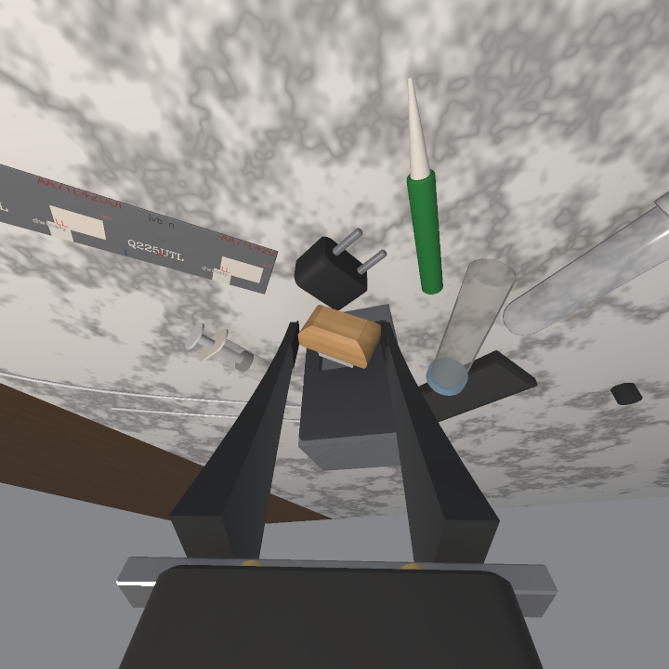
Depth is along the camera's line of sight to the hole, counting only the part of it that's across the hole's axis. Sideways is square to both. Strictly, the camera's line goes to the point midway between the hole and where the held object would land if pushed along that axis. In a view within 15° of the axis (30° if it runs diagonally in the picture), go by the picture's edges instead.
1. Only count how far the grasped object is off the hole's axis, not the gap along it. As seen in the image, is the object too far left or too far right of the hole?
Too far right
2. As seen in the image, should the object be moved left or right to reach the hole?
Left
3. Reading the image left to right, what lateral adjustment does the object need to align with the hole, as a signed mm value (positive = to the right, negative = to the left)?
-2 mm
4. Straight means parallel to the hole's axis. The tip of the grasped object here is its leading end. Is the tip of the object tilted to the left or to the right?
The tip is tilted to the left.
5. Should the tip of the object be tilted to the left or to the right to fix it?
The tip should be tilted to the right.
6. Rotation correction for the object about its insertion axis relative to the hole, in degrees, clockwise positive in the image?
-24
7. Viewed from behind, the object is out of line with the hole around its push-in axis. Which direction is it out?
Clockwise
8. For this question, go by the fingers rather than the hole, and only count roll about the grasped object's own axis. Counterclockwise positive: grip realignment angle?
+24°
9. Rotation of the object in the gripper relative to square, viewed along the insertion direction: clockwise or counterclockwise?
Clockwise
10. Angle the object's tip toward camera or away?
toward
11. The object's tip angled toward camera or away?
away
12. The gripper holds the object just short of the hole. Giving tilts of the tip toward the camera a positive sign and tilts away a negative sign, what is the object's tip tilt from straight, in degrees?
-5°
